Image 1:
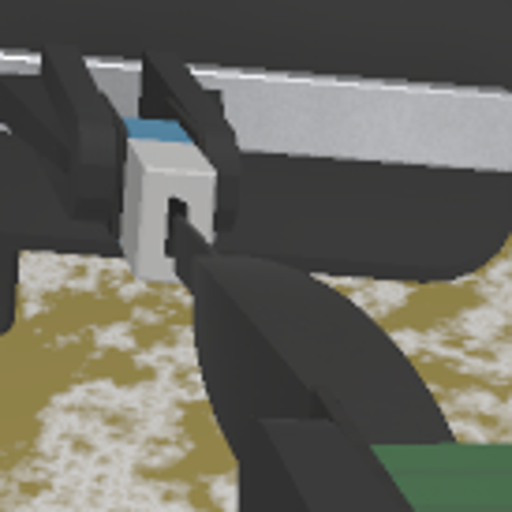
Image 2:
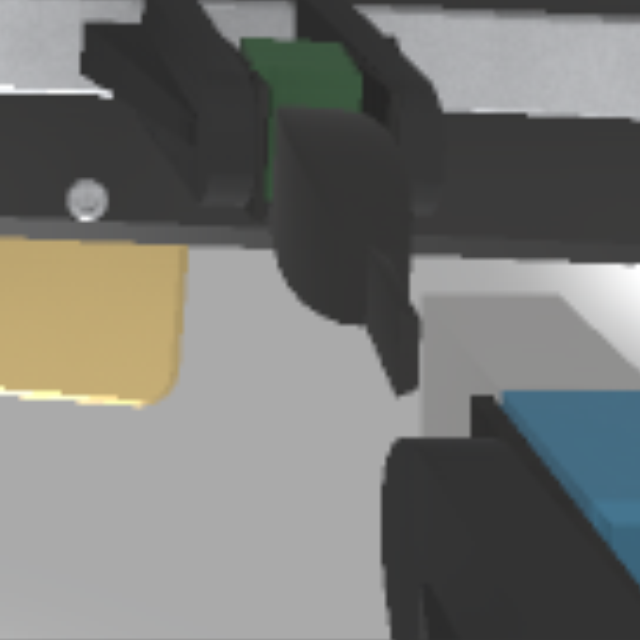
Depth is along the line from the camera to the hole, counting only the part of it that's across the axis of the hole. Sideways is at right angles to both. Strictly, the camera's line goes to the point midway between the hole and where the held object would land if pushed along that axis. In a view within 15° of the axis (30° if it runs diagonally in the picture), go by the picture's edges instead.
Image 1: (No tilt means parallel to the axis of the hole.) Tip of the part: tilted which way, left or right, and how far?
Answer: 5° to the left

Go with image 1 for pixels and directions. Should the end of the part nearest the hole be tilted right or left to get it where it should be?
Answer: right

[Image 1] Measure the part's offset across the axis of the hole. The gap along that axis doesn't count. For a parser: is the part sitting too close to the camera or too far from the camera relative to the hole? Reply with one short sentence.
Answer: It is too close to the camera.

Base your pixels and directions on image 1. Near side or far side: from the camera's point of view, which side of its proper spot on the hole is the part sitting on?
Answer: Near side

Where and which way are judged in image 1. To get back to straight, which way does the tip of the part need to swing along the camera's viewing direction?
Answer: Away from the camera

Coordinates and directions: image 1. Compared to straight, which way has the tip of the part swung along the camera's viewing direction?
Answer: Toward the camera

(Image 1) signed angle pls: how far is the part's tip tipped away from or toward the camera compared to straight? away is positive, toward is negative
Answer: -3°
